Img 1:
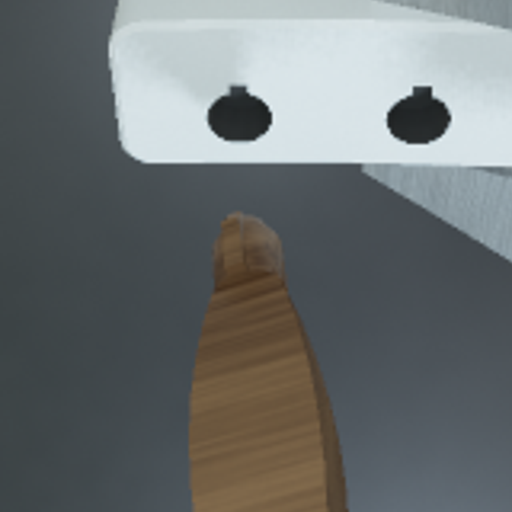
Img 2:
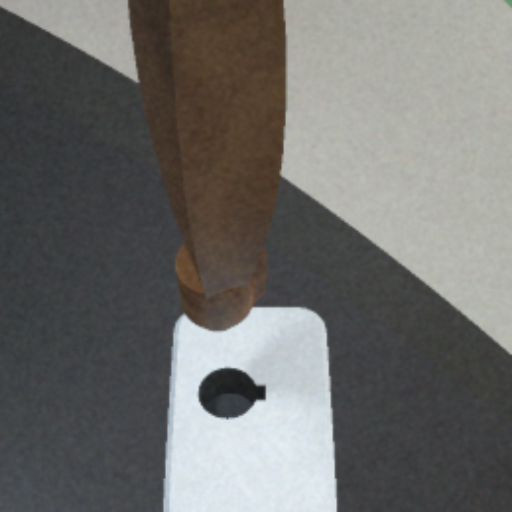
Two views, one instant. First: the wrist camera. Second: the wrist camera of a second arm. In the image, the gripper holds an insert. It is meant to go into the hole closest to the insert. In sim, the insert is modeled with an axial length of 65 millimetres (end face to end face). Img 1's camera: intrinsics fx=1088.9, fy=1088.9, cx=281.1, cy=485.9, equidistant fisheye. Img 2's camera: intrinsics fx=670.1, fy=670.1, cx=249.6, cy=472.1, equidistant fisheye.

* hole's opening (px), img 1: (239, 118)
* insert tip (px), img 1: (245, 230)
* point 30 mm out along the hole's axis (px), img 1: (232, 266)
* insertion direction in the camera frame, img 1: [0.00, -0.84, 0.54]
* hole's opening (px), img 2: (227, 392)
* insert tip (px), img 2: (218, 314)
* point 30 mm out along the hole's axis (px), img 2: (220, 270)
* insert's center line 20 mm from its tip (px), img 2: (211, 214)
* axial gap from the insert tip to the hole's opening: 23.0 mm
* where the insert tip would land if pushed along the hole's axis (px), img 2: (224, 400)
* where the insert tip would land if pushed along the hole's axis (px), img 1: (249, 120)
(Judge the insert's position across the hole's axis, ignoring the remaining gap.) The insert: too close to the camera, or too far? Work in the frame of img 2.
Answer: Too close
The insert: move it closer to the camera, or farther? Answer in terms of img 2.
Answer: Farther
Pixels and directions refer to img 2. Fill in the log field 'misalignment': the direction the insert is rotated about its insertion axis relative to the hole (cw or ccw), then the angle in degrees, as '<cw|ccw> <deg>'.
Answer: ccw 19.8
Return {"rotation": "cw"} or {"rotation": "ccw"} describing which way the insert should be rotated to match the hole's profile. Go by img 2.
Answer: {"rotation": "cw"}
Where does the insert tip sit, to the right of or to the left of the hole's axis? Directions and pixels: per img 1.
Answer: right
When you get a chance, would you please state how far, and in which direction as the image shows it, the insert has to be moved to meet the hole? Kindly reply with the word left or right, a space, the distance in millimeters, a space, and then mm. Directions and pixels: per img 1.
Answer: left 1.4 mm
